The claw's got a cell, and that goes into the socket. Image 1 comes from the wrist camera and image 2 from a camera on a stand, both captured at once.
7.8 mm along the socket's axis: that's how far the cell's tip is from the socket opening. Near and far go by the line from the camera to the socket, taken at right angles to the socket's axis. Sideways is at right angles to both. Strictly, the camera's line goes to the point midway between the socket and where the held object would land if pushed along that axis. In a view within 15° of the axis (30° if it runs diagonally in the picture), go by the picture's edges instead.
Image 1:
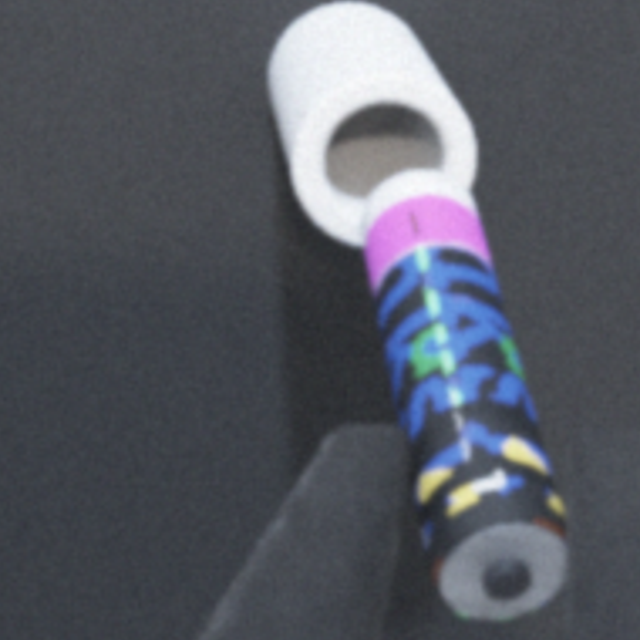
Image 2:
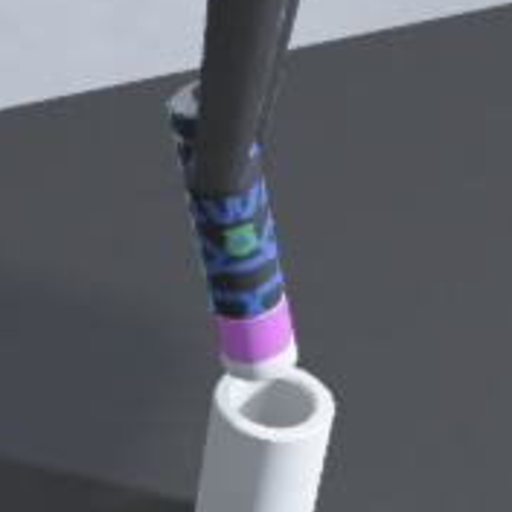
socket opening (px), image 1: (385, 163)
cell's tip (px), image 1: (417, 215)
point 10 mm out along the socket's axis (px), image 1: (400, 196)
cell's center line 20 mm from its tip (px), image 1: (451, 357)
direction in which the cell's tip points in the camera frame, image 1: [-0.24, -0.54, 0.81]
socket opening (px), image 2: (273, 399)
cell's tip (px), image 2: (260, 361)
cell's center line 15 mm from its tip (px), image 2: (242, 276)
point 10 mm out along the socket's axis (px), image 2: (283, 346)
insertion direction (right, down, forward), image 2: [-0.01, 0.75, 0.66]
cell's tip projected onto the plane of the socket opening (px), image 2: (253, 402)
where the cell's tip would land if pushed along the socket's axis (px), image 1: (404, 189)
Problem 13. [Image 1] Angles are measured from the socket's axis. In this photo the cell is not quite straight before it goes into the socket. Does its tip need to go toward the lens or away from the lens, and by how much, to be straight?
Away from the lens, 16°
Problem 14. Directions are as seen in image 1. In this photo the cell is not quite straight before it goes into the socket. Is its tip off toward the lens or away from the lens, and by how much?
Toward the lens, 16°
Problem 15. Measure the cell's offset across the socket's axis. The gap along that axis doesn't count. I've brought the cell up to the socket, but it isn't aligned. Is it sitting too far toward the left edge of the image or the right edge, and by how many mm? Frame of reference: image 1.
The right edge, 0.6 mm
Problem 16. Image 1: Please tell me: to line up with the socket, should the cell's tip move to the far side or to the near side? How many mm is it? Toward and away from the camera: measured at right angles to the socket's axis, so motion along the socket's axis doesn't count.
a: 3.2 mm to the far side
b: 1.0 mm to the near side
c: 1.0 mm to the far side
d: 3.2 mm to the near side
d
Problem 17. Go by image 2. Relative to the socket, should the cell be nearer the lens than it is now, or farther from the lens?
Farther
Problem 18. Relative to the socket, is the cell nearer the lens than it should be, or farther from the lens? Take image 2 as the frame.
Nearer
